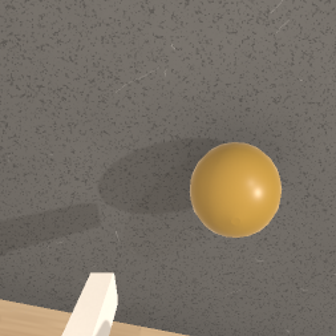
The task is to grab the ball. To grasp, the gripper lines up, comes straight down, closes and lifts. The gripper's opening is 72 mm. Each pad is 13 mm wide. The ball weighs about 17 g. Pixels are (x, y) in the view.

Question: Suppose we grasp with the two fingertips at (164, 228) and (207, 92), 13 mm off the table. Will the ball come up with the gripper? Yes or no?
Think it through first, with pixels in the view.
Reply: Way in: clear.
The fingers overlap it by 16 mm from their tips.
They meet a corner or a slope.
That's too steep for friction to hold.
Answer: No
